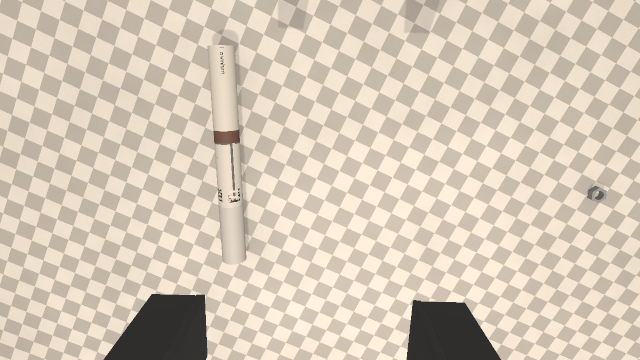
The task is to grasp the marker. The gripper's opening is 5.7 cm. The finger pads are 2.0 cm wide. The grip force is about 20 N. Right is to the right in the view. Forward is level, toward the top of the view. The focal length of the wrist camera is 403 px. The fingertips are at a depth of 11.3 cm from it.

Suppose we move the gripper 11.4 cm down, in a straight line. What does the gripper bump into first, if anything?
Nothing

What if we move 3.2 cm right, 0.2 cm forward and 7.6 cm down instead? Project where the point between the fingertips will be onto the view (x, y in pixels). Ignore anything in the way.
(380, 223)

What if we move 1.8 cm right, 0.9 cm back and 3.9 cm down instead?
(357, 285)

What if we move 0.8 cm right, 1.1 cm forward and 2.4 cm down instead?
(332, 253)
